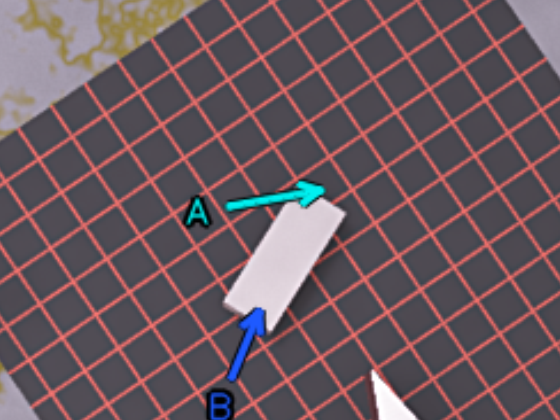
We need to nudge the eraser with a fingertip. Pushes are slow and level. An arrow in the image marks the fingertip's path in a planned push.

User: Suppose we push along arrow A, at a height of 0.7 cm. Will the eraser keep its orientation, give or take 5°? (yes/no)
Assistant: no

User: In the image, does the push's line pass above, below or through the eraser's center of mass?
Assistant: Above it

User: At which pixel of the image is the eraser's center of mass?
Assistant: (283, 260)

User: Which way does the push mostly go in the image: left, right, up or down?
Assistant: right

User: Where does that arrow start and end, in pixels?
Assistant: From (229, 206) to (319, 190)
